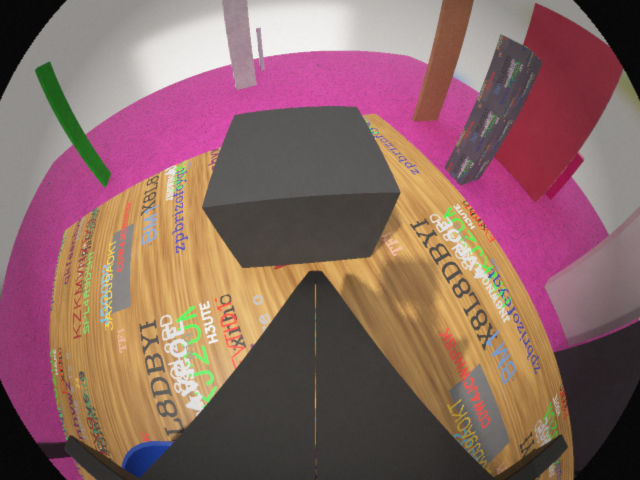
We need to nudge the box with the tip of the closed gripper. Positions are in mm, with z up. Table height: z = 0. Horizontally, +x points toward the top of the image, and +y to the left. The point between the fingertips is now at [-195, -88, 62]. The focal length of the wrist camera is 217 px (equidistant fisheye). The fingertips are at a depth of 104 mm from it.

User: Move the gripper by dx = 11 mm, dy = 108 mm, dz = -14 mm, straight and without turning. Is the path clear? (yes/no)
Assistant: yes

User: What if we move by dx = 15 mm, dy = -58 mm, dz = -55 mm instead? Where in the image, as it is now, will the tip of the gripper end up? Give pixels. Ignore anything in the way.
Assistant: [391, 282]

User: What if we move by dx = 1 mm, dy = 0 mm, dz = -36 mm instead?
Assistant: [315, 293]
